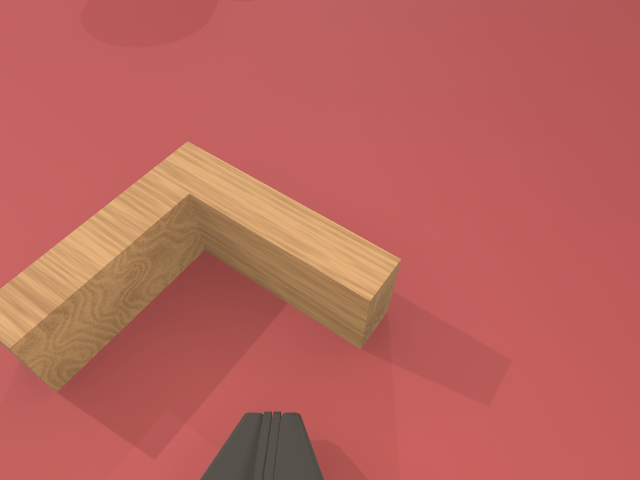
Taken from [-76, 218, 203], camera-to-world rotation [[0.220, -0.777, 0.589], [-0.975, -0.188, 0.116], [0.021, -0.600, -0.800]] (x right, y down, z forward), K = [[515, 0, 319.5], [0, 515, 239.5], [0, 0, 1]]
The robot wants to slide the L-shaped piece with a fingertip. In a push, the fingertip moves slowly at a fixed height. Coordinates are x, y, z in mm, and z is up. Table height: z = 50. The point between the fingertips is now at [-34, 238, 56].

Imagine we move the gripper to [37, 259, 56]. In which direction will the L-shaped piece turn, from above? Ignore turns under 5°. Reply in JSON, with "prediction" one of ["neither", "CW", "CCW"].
{"prediction": "CCW"}

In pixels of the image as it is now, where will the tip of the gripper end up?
[270, 217]

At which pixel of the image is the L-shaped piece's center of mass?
[201, 256]

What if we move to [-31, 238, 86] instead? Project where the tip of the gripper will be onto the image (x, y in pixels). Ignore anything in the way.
[269, 369]
